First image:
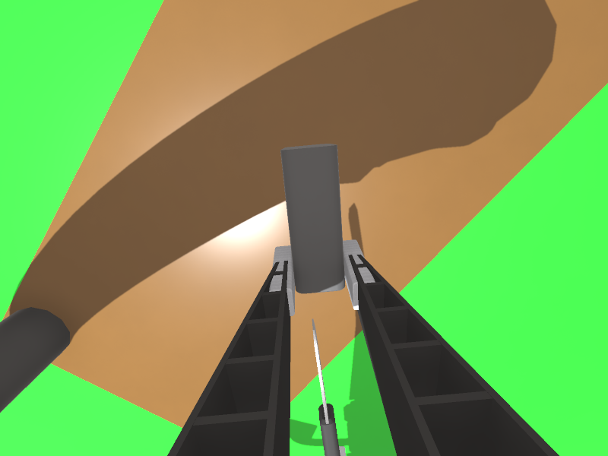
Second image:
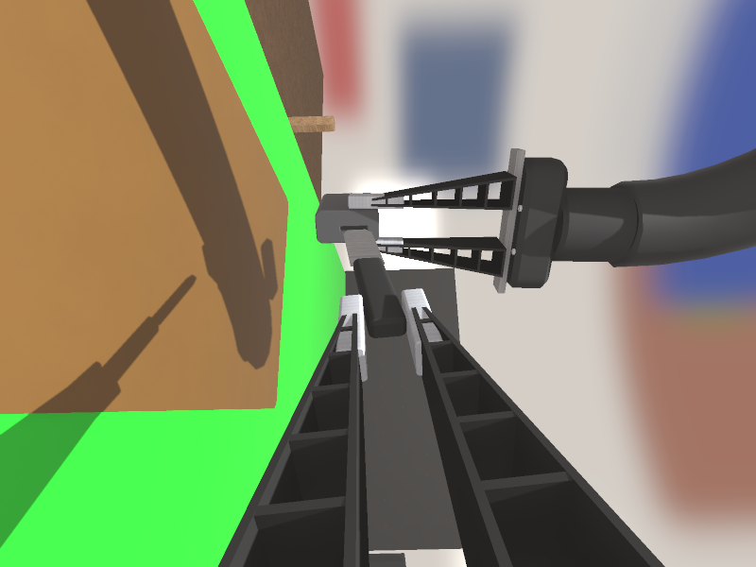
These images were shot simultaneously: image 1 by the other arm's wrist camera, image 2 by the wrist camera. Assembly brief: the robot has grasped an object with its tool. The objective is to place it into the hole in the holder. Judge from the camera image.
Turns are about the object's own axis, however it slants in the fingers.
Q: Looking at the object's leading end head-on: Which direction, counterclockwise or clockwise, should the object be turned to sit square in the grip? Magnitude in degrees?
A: 5° clockwise
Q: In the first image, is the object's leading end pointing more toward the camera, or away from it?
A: toward
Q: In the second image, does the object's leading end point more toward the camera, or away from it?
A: away
